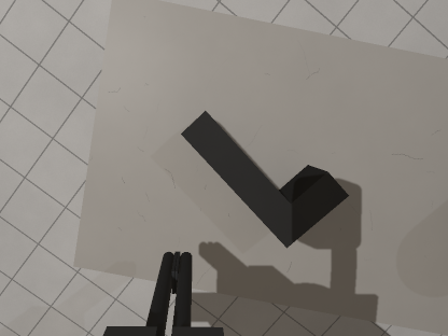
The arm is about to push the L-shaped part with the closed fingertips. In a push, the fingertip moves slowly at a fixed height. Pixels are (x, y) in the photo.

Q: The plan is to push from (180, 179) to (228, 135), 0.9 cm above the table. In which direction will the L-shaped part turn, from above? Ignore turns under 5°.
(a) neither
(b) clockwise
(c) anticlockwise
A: b
